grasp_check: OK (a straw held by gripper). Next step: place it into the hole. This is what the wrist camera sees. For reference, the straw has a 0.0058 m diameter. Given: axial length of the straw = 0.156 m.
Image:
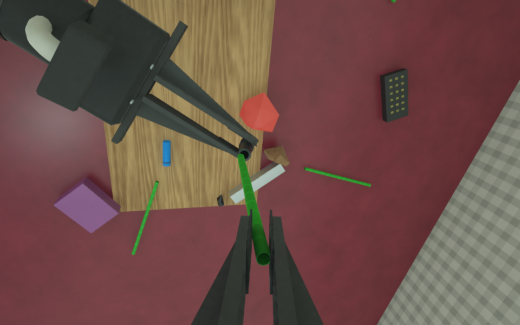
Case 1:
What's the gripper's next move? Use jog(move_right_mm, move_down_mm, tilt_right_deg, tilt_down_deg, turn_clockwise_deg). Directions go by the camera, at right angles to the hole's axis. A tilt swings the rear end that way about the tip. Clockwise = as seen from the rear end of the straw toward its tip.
jog(3.0, -1.6, -7, 0, 0)
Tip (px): (240, 157)
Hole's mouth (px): (244, 154)
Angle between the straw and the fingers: 7.4 degrees
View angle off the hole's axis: 14.2 degrees
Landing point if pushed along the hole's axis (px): (240, 156)
